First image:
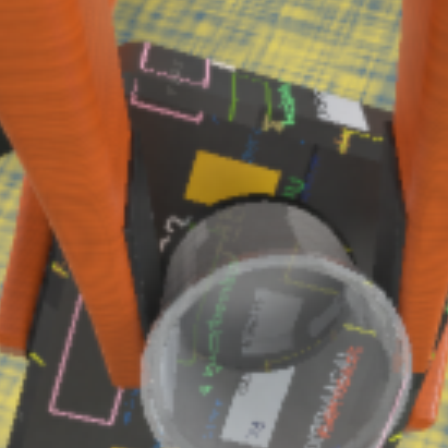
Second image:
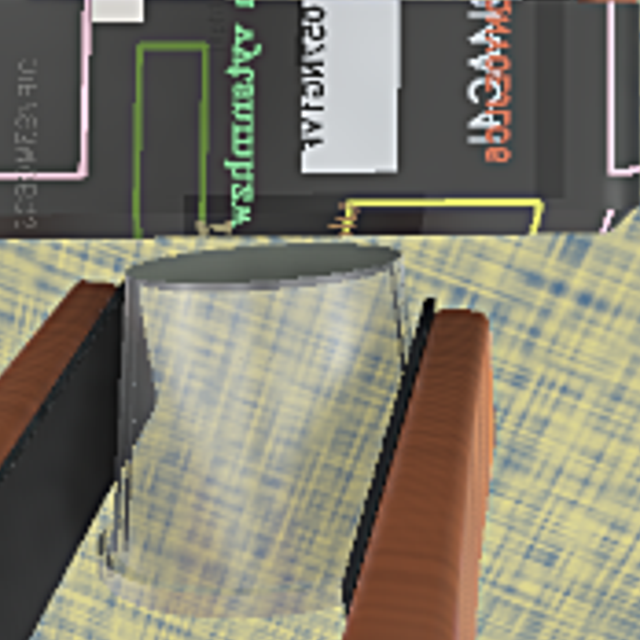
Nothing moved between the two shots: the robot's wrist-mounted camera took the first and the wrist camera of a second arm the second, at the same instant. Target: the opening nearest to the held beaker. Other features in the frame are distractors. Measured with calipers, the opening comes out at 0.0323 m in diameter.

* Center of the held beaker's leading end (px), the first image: (259, 289)
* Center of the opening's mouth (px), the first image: (257, 286)
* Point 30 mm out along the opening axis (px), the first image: (262, 388)
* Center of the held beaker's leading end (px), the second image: (265, 261)
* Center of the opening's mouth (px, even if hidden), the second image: (273, 194)
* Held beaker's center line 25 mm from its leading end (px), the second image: (274, 511)
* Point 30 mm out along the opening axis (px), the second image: (269, 481)
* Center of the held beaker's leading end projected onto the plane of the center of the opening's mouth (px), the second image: (266, 198)
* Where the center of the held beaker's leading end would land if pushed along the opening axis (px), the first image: (258, 270)
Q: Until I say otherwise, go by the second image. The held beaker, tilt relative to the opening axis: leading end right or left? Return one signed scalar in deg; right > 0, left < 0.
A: -3
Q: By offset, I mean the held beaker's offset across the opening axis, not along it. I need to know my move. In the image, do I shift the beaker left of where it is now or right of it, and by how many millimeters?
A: Right of it, 1 mm
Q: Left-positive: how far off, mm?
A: 1 mm
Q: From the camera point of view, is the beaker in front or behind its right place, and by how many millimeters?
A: In front, 3 mm
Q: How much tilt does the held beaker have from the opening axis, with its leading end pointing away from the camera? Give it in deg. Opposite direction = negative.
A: 4
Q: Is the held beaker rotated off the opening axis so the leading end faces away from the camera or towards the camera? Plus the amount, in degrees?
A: Away, 4°
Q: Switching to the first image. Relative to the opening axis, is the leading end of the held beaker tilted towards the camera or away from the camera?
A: Away
